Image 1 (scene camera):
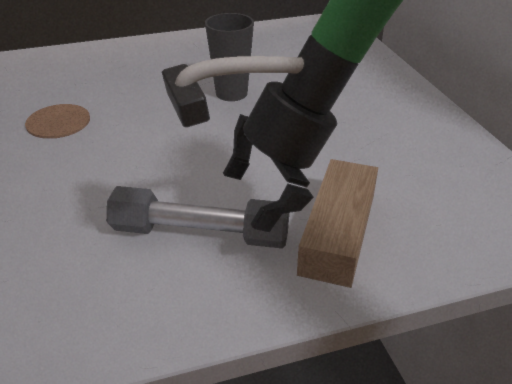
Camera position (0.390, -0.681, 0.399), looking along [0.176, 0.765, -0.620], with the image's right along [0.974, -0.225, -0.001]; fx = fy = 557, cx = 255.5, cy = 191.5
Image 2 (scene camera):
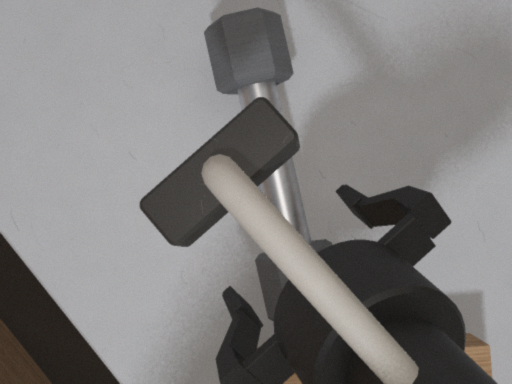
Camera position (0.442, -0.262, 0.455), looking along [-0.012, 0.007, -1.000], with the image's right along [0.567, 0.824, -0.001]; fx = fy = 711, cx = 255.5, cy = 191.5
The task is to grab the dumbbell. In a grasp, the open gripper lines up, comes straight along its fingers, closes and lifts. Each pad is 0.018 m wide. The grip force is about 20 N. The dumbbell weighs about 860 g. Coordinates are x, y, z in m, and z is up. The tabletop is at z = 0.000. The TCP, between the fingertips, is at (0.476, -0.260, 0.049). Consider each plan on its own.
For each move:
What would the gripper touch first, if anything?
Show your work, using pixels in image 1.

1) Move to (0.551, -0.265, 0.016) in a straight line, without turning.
Path of the gripper's tip: (245, 200) to (316, 218)
Height above the table: 0.049 m to 0.016 m
After 0.031 m, a finger hits the block at (304, 231).
Answer: The block

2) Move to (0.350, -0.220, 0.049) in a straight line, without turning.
Path of the gripper's tip: (245, 200) to (115, 194)
Height above the table: 0.049 m to 0.049 m
Nothing is in the way.
Answer: Nothing

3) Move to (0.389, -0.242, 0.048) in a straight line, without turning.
Path of the gripper's tip: (245, 200) to (156, 203)
Height above the table: 0.049 m to 0.048 m
Nothing is in the way.
Answer: Nothing
